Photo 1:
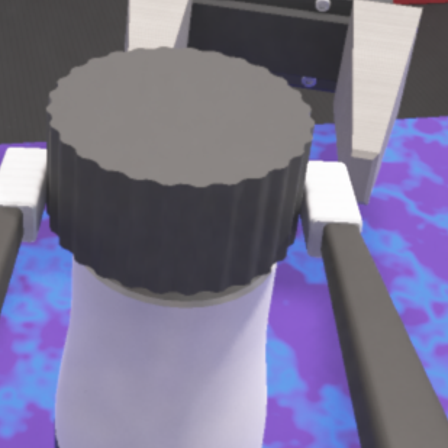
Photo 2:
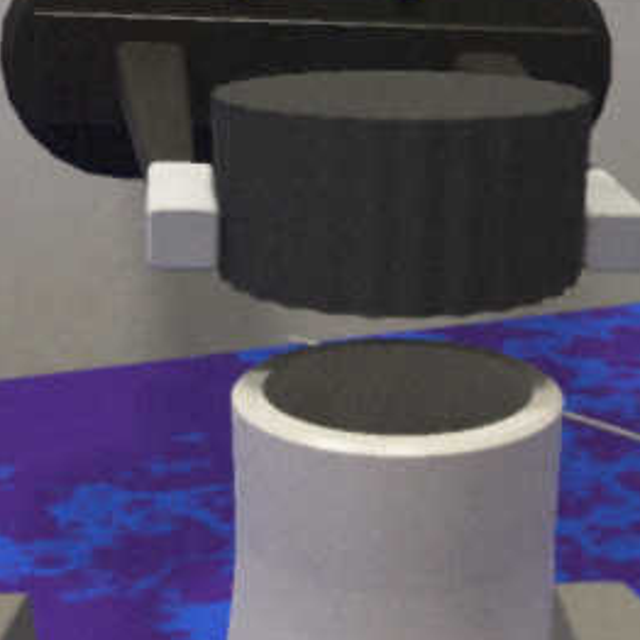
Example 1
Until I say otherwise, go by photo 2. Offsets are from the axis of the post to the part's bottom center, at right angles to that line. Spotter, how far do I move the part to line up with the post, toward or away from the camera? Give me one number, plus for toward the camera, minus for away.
+10 mm
